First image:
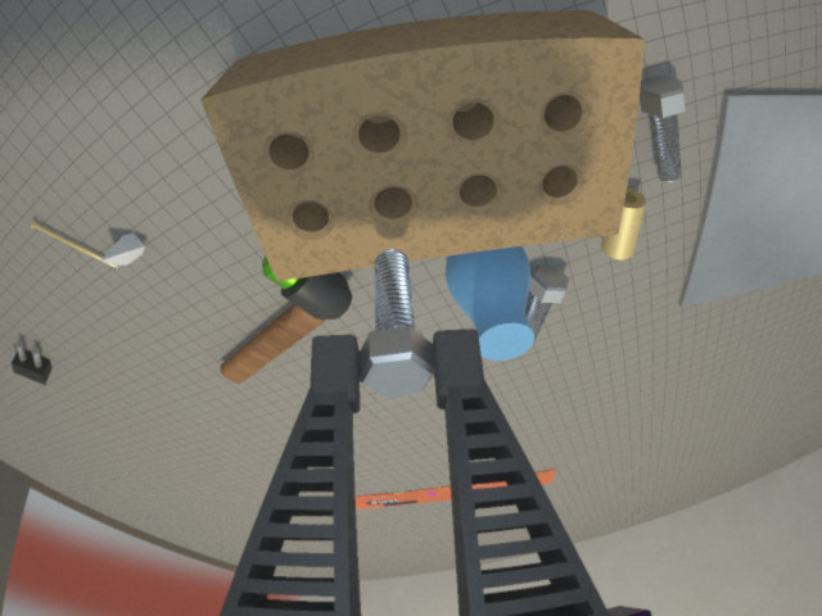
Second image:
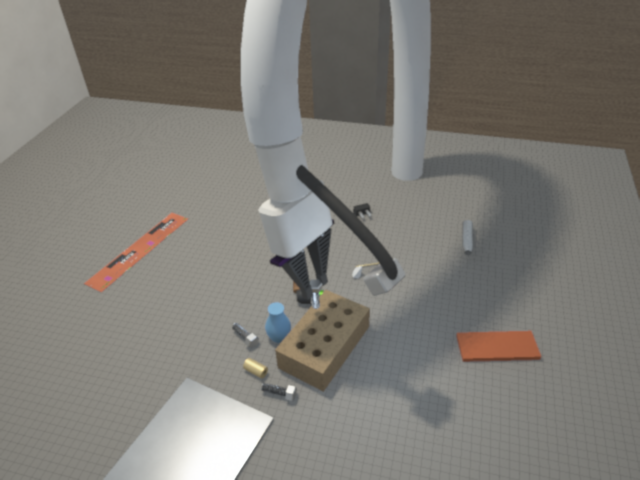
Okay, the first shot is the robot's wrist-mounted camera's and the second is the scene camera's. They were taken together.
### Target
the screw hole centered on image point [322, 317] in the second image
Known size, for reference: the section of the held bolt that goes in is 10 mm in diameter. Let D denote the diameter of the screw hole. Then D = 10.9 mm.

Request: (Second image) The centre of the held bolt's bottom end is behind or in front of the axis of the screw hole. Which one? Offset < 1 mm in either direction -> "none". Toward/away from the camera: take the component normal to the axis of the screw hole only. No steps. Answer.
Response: Behind
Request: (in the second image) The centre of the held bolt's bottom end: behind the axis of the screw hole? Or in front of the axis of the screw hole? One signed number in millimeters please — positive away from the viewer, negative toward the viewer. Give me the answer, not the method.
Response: 8
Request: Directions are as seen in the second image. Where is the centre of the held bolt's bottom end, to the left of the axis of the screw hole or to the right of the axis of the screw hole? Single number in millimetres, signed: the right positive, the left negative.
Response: -7
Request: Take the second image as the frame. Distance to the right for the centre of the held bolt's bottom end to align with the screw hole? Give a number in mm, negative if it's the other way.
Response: 7
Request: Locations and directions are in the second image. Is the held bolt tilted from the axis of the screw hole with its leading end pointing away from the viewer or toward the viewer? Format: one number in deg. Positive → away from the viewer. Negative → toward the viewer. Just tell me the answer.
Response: 0
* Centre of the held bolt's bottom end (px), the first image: x=391, y=261
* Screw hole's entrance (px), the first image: x=393, y=206
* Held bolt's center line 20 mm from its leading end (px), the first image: x=394, y=314
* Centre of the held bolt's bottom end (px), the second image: x=315, y=306
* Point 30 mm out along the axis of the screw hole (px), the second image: x=321, y=300
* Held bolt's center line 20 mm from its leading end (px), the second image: x=315, y=294
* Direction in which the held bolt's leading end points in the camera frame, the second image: [0.03, 0.76, 0.65]
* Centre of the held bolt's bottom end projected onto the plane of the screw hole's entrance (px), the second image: x=316, y=312
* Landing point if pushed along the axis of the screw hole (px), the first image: x=390, y=236
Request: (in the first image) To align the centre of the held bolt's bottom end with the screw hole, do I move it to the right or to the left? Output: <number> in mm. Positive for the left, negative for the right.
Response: -1
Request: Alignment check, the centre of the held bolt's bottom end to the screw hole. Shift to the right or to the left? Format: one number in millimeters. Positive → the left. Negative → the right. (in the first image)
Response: -1
